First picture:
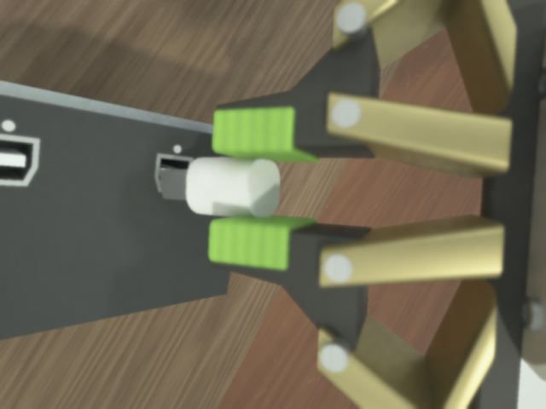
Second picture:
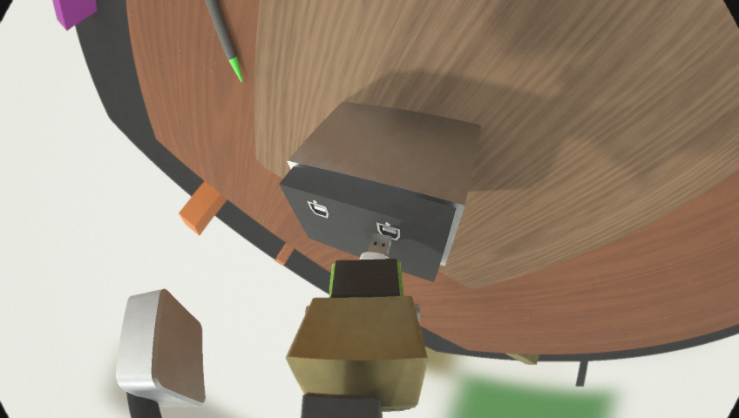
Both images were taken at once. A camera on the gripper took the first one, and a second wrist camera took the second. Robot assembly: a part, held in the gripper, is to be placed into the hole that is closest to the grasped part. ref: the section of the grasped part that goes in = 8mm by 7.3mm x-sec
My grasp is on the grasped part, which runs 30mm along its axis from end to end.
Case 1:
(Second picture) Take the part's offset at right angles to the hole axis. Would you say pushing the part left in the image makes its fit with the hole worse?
Yes

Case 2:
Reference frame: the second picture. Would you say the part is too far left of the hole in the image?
Yes

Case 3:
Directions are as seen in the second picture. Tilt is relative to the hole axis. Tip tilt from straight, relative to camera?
12.3° away from the camera.

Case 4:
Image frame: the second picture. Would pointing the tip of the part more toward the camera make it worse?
No

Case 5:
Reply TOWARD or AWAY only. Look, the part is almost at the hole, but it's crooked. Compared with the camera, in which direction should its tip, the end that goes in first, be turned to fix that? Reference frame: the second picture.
TOWARD

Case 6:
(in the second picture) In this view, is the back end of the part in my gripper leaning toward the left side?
No

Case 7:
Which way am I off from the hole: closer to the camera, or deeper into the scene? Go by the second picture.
Deeper into the scene.

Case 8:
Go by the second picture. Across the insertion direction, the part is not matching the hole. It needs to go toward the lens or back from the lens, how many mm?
Toward the lens, 2.8 mm.
